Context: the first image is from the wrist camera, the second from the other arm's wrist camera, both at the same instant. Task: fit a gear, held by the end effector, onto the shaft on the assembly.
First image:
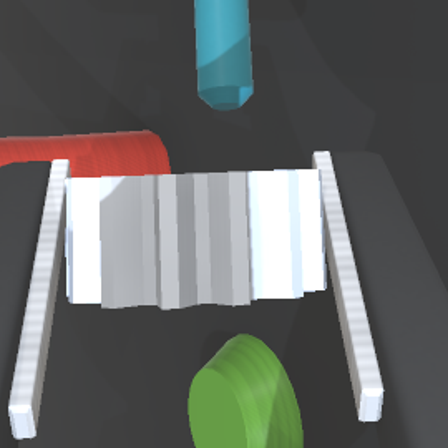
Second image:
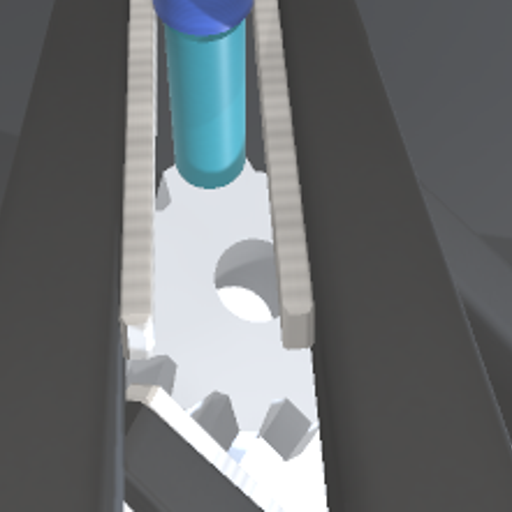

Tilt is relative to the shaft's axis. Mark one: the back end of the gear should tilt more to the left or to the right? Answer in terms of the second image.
right
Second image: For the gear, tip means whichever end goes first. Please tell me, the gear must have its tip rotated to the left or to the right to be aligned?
To the left.
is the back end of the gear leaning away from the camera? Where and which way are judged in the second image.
yes
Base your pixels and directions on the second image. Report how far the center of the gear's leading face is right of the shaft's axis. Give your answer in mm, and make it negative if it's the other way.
4.7
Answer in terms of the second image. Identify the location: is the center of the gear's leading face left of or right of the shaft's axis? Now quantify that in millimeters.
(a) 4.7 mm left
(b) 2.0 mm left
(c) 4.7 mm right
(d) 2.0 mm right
c
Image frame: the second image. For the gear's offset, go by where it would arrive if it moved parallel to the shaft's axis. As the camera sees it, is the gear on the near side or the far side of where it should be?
the near side
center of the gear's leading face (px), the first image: (193, 173)
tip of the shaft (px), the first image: (226, 106)
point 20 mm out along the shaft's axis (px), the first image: (233, 254)
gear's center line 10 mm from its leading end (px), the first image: (196, 254)
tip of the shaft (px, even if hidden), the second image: (210, 166)
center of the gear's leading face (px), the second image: (256, 279)
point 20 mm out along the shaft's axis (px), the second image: (214, 253)
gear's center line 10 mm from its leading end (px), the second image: (240, 312)
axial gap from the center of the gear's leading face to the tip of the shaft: 10.8 mm
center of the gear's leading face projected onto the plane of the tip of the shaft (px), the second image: (256, 232)
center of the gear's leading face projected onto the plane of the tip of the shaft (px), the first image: (190, 91)
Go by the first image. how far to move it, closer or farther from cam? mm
farther, 8.0 mm
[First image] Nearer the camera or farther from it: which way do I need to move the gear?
Farther from it.
